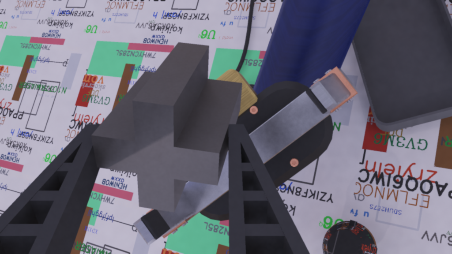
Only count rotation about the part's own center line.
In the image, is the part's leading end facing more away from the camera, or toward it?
away
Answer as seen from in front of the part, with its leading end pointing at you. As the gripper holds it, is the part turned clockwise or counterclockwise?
counterclockwise
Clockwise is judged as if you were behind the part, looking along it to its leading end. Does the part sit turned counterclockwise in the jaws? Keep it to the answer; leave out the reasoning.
no
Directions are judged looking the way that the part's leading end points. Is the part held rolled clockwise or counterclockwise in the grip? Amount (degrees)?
3° clockwise
